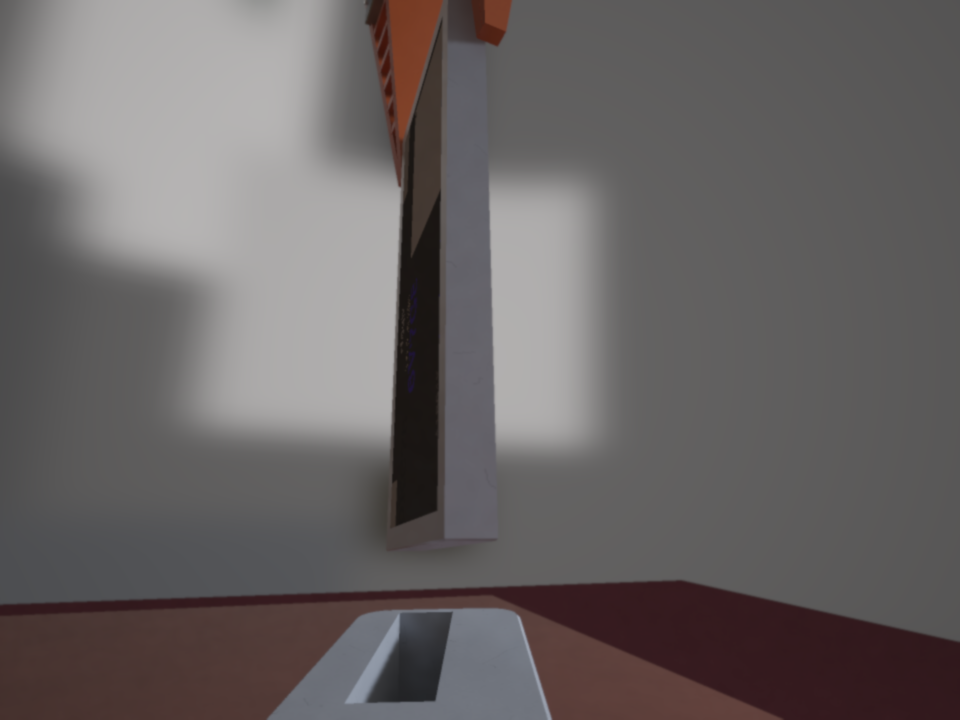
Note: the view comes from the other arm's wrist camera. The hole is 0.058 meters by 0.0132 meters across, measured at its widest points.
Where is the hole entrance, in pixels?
[412, 645]
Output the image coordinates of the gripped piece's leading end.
[431, 547]
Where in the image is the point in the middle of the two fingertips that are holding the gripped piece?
[443, 122]
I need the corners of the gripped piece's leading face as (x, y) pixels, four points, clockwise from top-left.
[386, 551], [444, 540], [498, 540], [422, 551]
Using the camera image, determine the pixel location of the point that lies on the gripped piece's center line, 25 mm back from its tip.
[432, 426]
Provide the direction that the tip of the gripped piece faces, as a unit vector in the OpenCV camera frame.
[0.02, 0.94, -0.35]
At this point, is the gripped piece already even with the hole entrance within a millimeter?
no
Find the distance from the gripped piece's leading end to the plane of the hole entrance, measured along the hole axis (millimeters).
18
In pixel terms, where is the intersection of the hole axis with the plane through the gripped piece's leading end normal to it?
[413, 547]
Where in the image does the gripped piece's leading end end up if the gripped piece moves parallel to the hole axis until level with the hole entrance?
[430, 645]
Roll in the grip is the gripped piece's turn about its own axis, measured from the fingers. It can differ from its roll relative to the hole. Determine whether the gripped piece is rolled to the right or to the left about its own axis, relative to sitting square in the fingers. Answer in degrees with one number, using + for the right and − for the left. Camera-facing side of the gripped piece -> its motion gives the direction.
-7
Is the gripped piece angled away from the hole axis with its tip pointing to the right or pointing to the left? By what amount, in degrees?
1 degree left
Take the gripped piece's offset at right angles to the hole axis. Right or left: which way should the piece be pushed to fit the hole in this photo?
It should be pushed to the left.
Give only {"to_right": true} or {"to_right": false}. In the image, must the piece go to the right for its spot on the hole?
{"to_right": false}
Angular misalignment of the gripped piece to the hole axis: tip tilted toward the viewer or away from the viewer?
toward
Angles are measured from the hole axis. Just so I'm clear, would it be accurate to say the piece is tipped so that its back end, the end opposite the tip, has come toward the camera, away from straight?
No
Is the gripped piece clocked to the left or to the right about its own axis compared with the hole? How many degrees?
19 degrees right
